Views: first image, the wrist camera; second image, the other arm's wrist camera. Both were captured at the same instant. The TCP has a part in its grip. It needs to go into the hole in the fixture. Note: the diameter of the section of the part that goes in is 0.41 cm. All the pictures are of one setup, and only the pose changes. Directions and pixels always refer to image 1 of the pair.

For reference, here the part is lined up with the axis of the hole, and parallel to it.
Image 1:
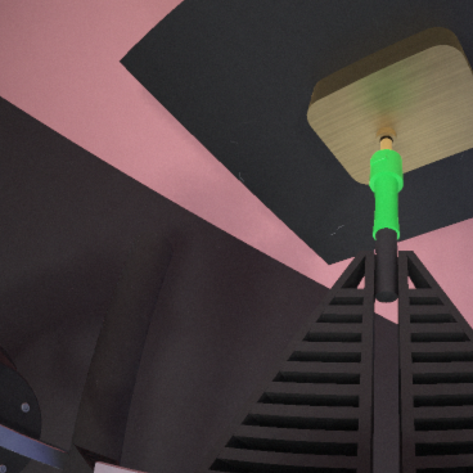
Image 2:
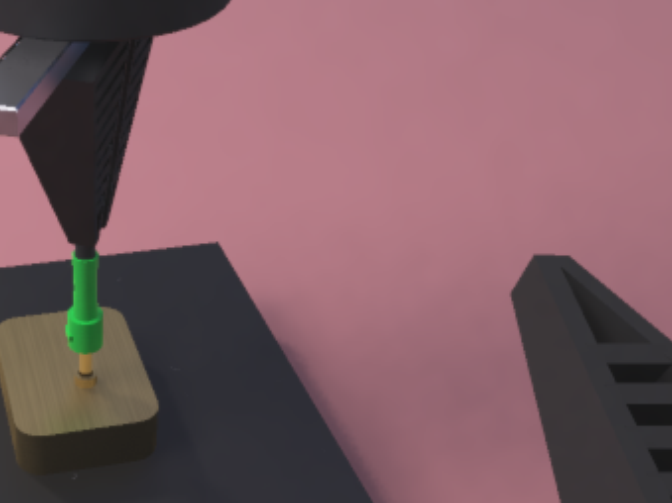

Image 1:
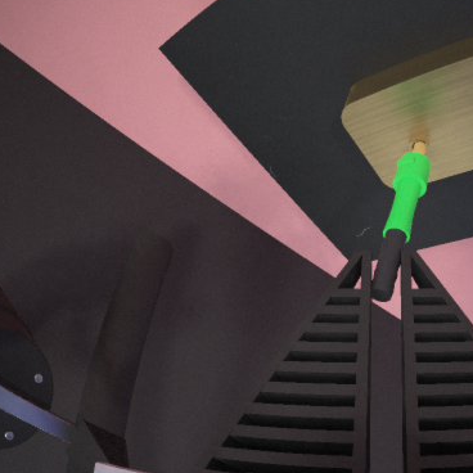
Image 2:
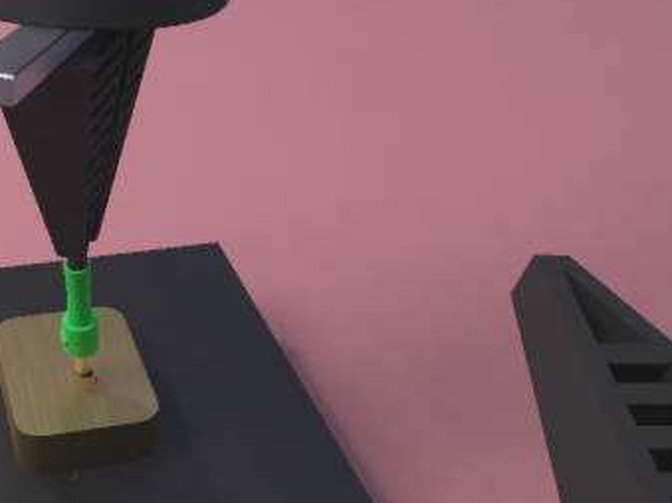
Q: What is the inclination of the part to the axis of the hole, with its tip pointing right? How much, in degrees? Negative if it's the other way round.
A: +6

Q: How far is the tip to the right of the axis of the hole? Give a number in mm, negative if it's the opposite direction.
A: +0.5

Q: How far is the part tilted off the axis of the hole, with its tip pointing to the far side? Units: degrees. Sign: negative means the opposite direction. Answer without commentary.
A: 0

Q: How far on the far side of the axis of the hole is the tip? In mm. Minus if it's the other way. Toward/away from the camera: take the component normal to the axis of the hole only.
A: -0.9

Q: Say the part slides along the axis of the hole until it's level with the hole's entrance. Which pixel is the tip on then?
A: (420, 145)

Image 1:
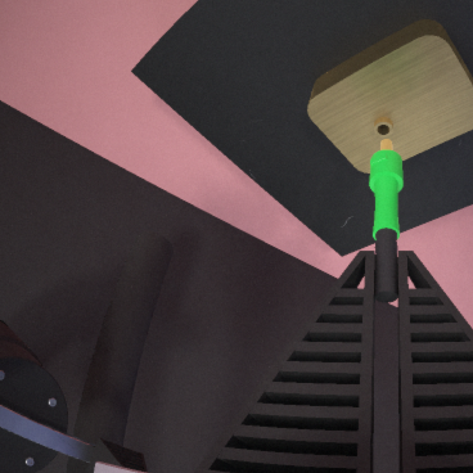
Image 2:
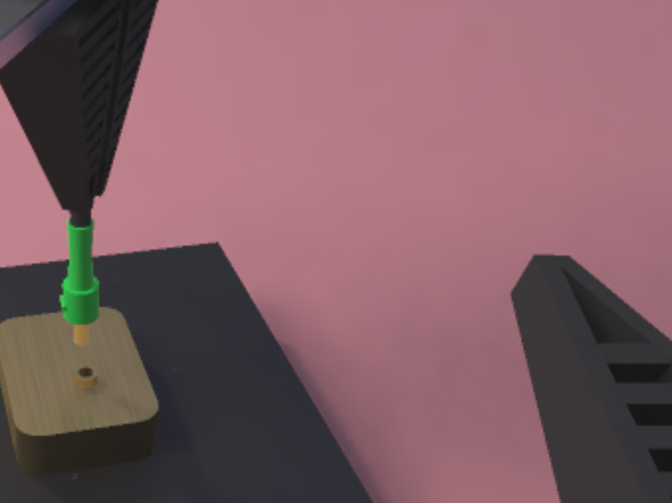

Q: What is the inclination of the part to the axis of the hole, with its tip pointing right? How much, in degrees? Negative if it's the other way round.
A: 0

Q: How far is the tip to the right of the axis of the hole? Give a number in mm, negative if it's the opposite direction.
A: +1.1

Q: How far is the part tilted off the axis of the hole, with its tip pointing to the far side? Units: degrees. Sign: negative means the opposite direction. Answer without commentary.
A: 0

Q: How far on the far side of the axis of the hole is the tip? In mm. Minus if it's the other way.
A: -1.8

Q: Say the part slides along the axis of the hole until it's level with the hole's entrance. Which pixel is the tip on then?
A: (386, 125)
